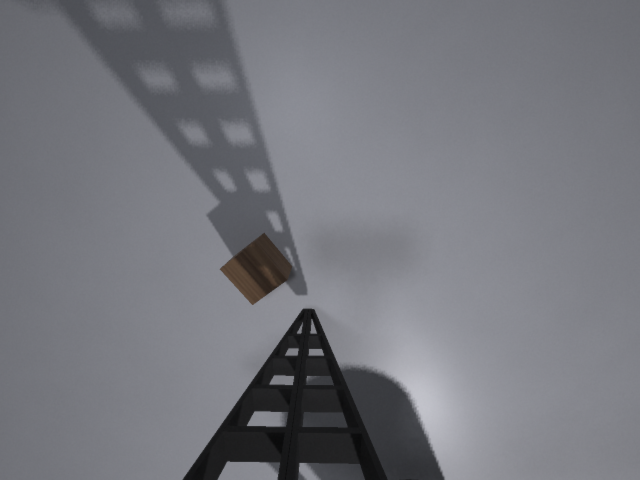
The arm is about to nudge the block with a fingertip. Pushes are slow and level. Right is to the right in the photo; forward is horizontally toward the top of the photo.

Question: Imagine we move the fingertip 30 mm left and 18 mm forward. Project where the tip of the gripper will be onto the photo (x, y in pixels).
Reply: [255, 283]

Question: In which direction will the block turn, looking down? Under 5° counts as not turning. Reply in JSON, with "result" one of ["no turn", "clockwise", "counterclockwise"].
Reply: {"result": "clockwise"}

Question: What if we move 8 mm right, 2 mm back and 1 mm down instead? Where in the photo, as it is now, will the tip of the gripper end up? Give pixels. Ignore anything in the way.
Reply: [321, 315]

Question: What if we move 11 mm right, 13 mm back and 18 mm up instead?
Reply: [326, 353]
